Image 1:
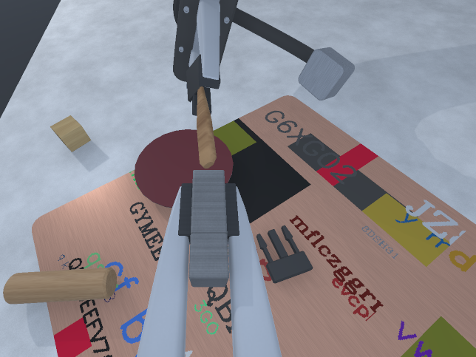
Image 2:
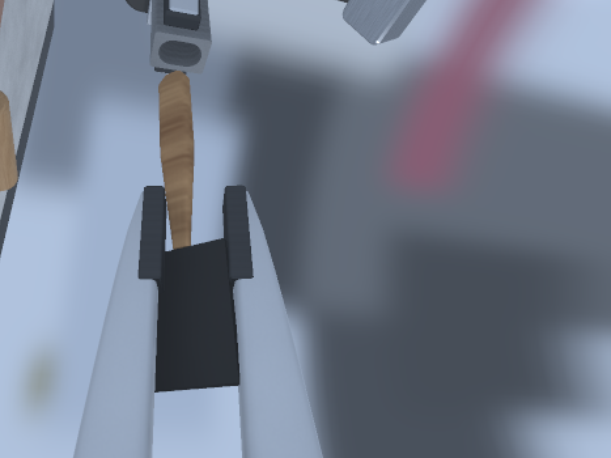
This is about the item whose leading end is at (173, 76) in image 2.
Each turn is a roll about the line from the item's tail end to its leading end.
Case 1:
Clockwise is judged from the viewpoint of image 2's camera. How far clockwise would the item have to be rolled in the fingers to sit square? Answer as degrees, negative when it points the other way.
27
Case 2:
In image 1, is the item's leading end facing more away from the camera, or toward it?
Toward
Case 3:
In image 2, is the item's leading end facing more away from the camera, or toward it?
Away
